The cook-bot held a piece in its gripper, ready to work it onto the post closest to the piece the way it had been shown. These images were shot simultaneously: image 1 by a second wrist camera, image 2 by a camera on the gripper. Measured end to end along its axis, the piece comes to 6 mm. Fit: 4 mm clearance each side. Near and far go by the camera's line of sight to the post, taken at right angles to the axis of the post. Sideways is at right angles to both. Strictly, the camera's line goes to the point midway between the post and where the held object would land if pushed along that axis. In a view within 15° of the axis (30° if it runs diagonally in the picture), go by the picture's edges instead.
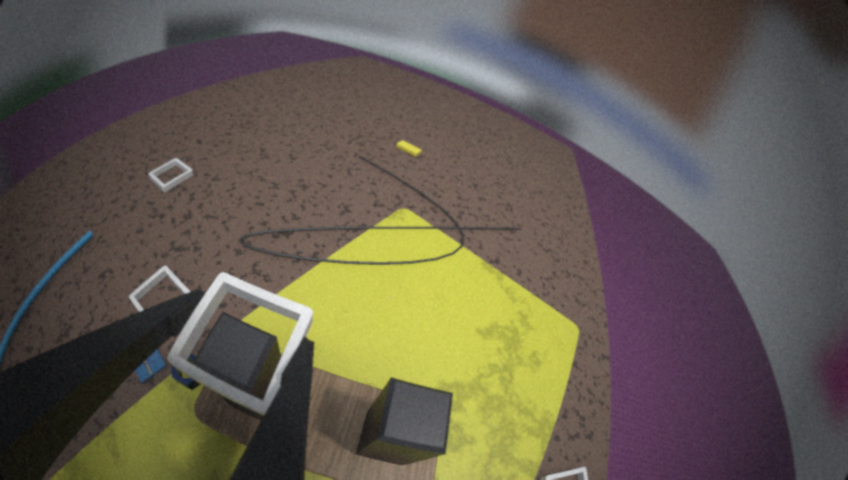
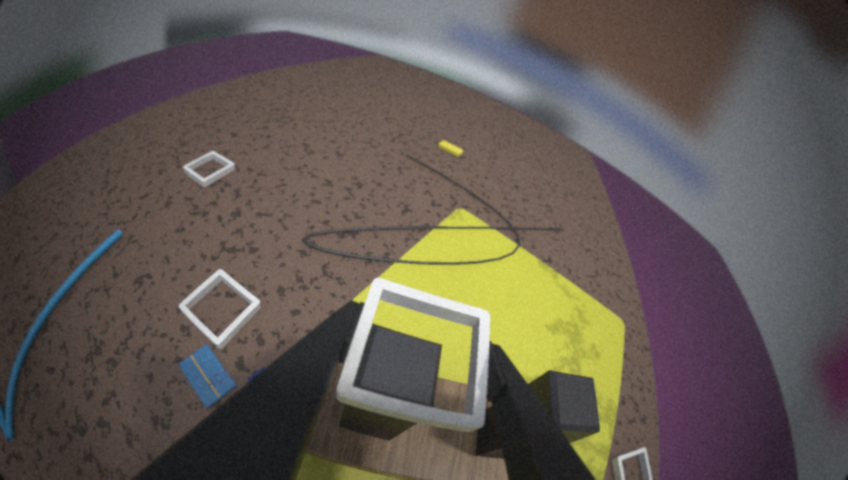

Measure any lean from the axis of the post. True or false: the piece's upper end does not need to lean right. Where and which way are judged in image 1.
false
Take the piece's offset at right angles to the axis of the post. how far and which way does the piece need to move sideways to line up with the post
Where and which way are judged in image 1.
3.9 mm left
